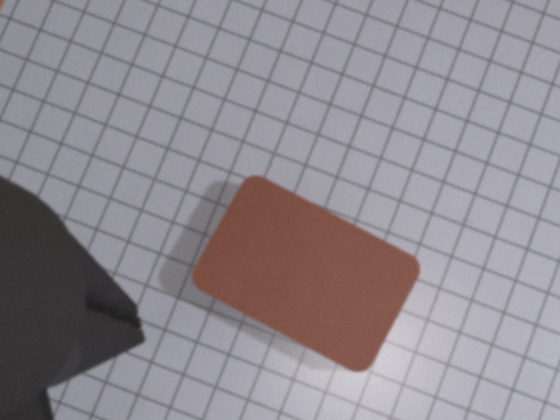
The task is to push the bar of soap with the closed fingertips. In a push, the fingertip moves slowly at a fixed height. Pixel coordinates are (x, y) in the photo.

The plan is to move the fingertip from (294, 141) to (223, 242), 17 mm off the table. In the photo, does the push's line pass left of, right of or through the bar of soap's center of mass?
Left of it

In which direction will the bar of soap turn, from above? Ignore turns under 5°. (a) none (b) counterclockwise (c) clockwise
b
